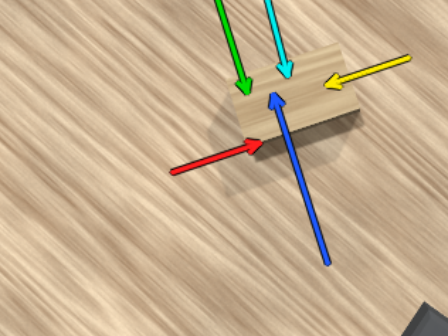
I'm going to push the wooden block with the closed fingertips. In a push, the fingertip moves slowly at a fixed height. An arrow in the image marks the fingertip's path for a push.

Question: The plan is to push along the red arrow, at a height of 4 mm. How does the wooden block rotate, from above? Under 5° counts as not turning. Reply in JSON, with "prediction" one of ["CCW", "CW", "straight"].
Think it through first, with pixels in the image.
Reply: The push goes from [172, 172] to [259, 143].
In the image, it goes mostly right.
The center of mass is at [294, 95].
The push's line passes below the center of mass.
Pushing right, below the center of mass, turns it counterclockwise.
Answer: {"prediction": "CCW"}
